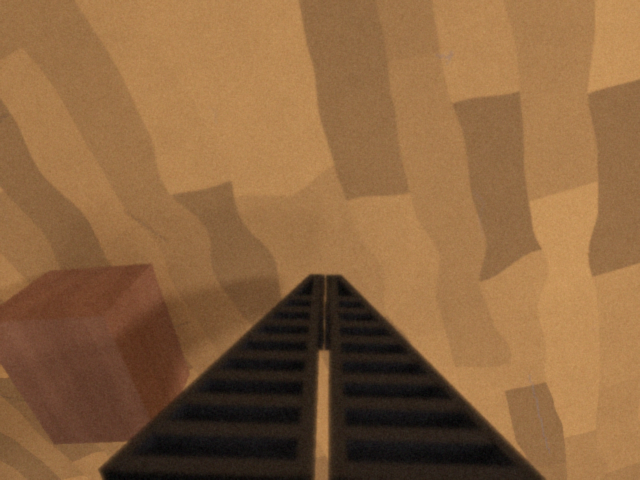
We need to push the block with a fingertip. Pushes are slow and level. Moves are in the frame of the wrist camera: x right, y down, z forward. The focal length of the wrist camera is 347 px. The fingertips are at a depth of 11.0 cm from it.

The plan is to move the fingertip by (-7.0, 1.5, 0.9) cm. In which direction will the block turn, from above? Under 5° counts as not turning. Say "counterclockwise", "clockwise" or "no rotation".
counterclockwise
